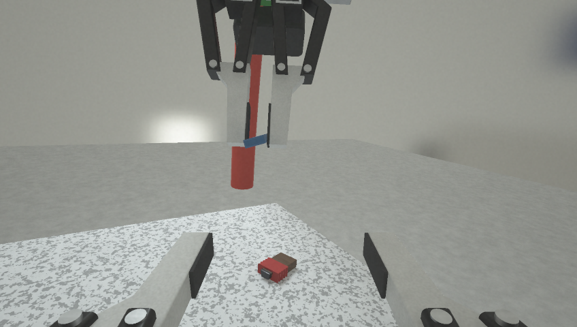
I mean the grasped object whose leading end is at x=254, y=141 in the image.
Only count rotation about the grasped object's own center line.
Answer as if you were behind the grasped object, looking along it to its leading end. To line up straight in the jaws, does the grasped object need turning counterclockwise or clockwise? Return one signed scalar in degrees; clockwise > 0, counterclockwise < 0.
-18

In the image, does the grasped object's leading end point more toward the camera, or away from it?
Toward

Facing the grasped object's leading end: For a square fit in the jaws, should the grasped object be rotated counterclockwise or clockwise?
Clockwise

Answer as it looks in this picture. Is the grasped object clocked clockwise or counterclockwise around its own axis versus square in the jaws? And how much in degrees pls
18 degrees counterclockwise
